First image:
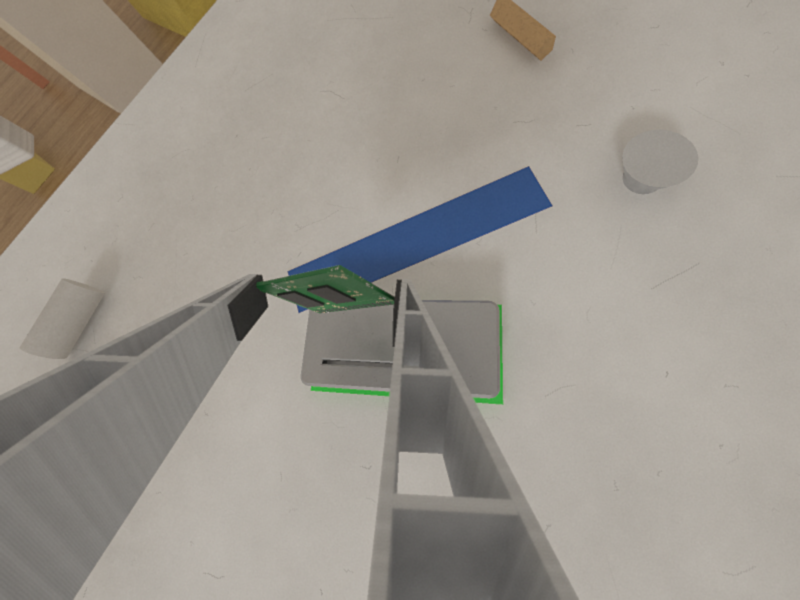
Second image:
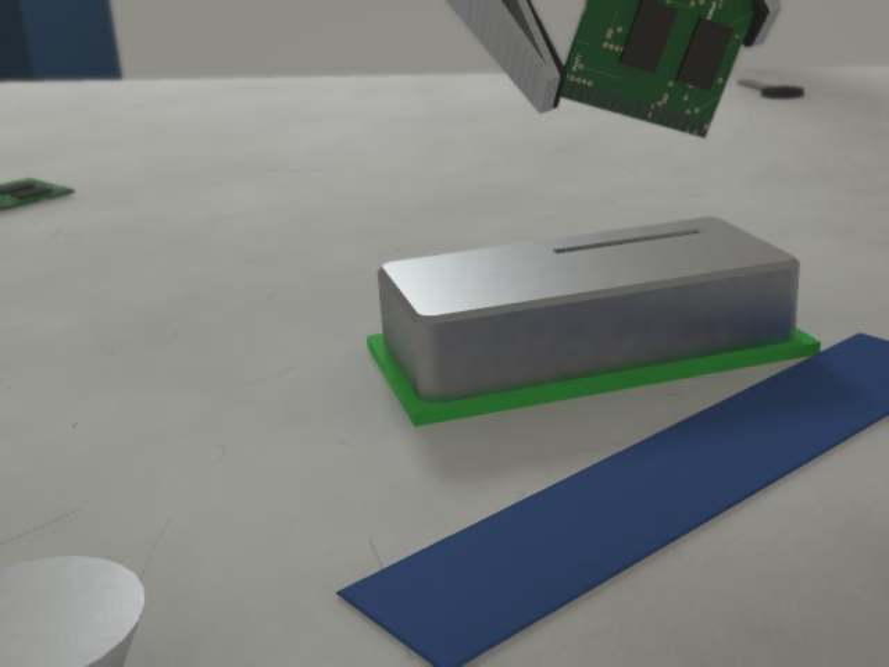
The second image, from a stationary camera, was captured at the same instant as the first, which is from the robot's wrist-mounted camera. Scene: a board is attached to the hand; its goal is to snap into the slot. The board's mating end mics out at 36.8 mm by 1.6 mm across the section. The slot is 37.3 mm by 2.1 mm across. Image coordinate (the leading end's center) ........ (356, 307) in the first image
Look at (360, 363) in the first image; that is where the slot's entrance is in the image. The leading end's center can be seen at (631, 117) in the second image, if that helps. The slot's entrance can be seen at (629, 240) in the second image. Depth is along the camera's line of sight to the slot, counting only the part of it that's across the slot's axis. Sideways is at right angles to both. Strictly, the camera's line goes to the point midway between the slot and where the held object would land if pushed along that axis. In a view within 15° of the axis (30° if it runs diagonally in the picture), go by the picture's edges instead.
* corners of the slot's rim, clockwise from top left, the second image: (555, 250), (698, 229), (702, 231), (558, 252)
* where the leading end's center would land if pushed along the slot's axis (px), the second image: (631, 267)
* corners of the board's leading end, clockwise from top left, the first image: (320, 309), (400, 299), (399, 304), (319, 313)
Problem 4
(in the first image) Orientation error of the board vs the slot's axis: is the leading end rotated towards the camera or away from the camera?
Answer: towards
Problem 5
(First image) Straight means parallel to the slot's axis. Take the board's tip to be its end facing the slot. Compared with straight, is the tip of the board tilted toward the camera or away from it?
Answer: The tip is tilted 21° toward the camera.
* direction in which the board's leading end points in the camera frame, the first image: [0.52, 0.30, 0.80]
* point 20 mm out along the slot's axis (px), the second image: (629, 158)
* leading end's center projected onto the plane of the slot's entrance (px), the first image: (380, 324)
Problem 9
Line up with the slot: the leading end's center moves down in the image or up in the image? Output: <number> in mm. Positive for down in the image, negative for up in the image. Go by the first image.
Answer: +20
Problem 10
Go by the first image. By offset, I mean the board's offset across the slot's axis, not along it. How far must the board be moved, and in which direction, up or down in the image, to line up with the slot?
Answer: 20 mm down
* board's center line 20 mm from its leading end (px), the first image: (317, 289)
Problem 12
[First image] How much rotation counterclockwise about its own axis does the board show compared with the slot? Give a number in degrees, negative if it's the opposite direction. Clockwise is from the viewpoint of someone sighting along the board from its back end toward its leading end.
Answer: +1
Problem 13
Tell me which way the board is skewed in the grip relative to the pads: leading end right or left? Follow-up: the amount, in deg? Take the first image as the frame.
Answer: 31° right
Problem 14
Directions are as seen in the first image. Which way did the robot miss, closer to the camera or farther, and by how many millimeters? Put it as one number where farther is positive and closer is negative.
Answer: -1 mm
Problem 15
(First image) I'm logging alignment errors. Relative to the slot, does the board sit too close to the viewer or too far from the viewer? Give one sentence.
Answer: It sits too close to the viewer.
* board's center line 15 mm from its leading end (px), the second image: (656, 48)
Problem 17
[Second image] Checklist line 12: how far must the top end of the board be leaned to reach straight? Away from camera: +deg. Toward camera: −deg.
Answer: -5°
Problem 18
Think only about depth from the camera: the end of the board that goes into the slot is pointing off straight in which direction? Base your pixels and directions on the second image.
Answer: Toward the camera
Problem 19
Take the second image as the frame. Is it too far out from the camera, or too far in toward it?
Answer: Too far in toward the camera, 20 mm.
